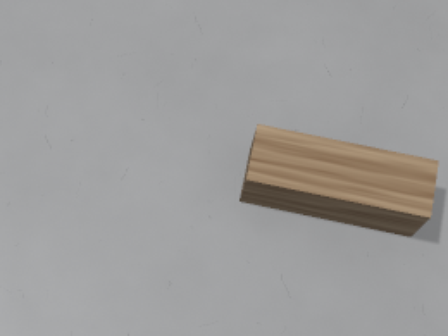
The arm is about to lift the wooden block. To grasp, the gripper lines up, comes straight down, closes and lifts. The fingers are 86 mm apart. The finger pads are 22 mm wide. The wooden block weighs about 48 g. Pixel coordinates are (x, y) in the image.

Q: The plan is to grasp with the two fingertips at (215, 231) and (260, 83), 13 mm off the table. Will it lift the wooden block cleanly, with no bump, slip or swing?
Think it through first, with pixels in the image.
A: Way in: clear.
The fingers overlap it by 16 mm from their tips.
Width at the pads: 30 mm
Once gripped, the pads press on it head-on.
Weight: about 48 g
Center of mass: (335, 181), 44 mm horizontally from the middle of where it's gripped
The pads can hold that.
Answer: Yes
